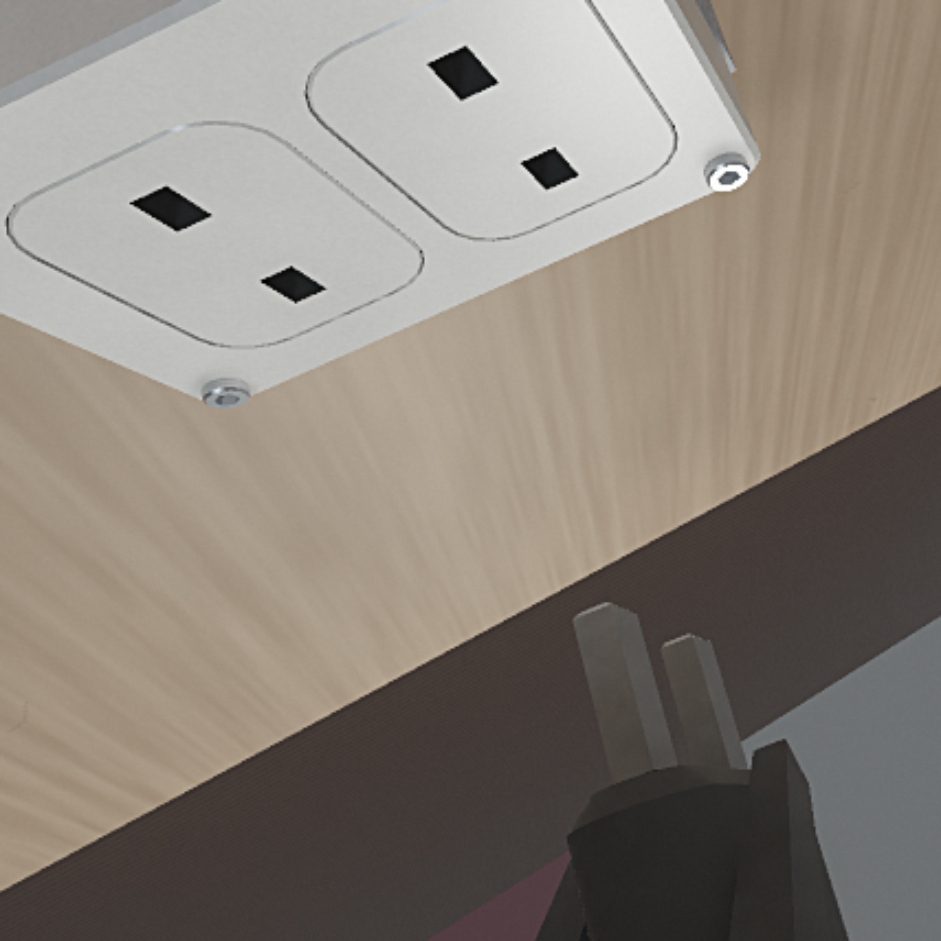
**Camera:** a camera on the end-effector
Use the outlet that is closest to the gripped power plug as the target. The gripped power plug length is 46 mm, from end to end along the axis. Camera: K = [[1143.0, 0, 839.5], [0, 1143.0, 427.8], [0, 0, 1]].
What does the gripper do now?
It's lined up and straight, so slide it straight in.
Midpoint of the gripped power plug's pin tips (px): (648,628)
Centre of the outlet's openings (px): (510,124)
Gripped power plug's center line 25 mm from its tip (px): (714,868)
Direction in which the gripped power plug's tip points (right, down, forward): [-0.32, -0.87, 0.36]
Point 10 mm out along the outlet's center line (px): (527,188)
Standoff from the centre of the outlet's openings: 67.8 mm
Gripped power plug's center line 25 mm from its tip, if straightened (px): (714,868)
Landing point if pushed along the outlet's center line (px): (510,127)
